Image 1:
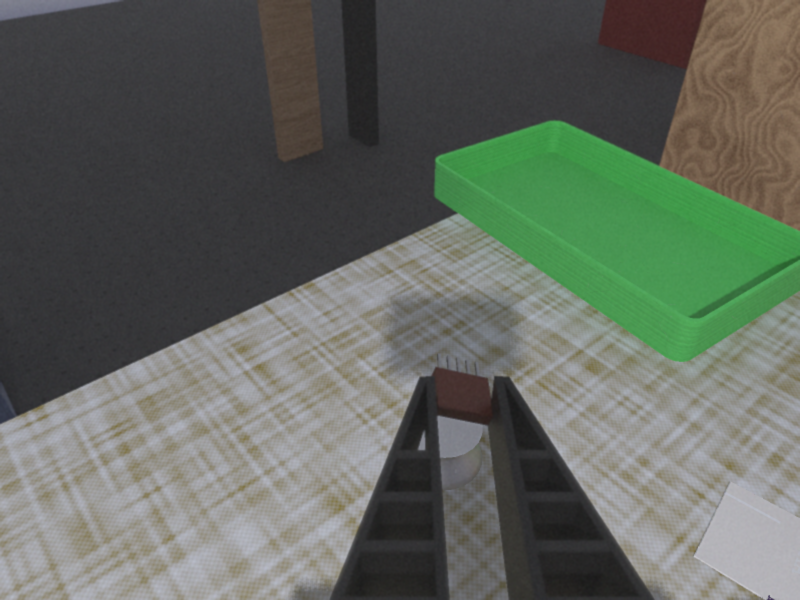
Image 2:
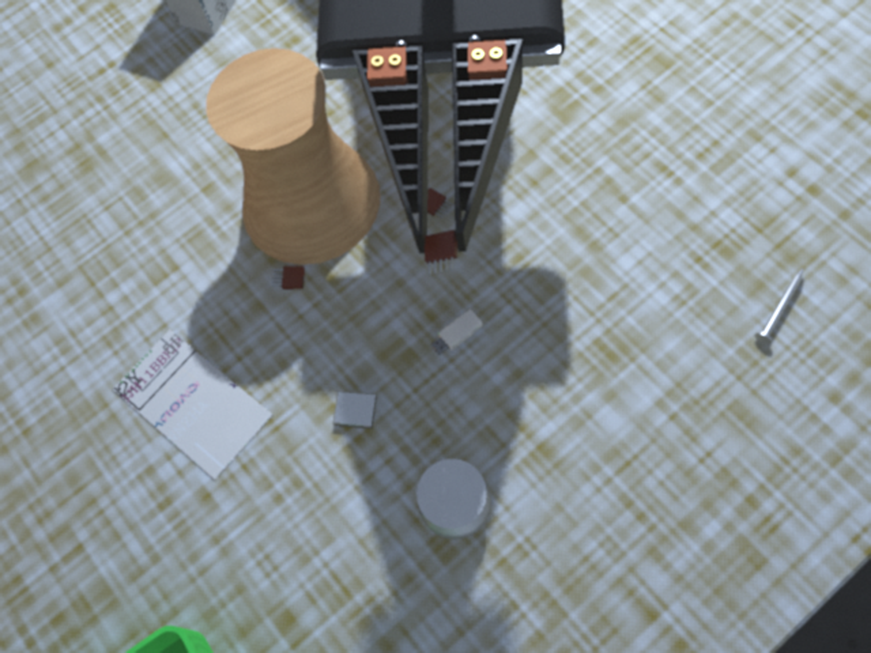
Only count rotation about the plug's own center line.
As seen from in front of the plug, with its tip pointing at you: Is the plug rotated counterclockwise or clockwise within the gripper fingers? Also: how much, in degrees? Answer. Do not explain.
Counterclockwise, 18°
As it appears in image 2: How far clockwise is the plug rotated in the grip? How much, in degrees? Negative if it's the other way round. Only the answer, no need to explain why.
-18
